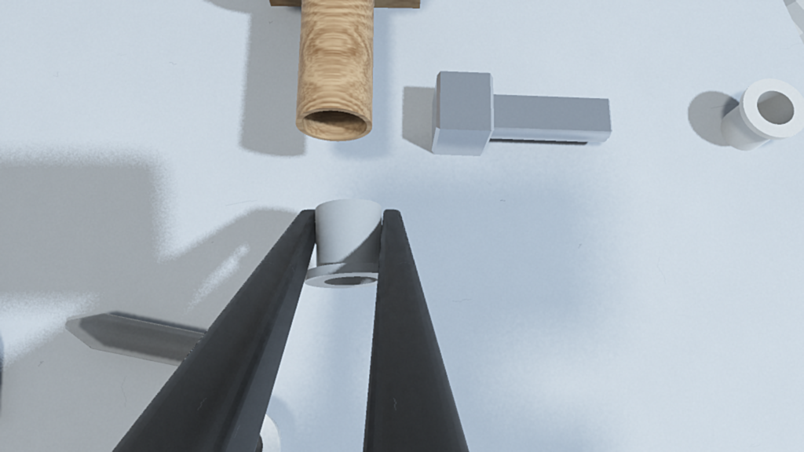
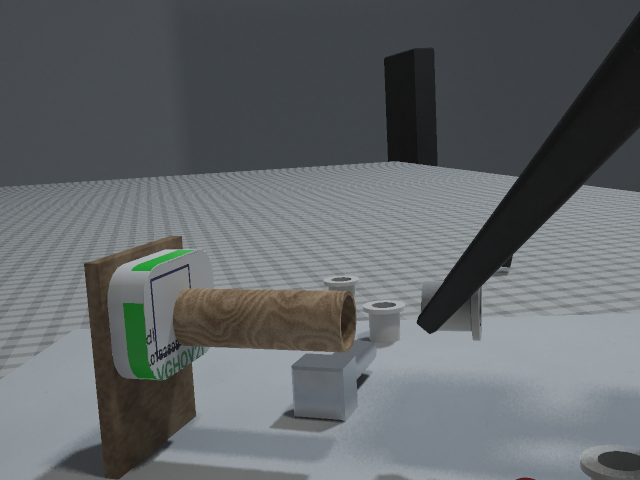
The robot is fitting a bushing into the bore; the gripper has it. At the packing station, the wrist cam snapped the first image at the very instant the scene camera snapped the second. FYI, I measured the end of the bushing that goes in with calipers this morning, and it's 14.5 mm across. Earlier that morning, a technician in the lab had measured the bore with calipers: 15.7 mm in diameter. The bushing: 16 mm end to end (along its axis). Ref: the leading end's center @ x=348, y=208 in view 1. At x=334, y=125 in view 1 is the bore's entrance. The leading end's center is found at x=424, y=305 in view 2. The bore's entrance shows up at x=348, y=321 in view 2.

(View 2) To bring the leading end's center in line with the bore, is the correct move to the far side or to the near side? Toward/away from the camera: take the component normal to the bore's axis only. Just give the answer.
near side
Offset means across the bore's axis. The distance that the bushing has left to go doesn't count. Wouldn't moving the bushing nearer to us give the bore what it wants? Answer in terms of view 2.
Yes
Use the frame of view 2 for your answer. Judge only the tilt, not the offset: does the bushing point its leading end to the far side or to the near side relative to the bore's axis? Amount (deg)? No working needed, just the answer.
3° to the near side
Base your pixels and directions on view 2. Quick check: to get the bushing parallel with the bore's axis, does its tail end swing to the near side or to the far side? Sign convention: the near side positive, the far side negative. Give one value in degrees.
3
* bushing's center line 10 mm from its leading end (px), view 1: x=349, y=253
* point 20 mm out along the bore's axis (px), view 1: x=331, y=205
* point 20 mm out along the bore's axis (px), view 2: x=415, y=323
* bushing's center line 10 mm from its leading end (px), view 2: x=459, y=306
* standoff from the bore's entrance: 22.0 mm
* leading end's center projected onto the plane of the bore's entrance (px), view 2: x=351, y=304
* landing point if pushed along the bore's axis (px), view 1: x=350, y=117
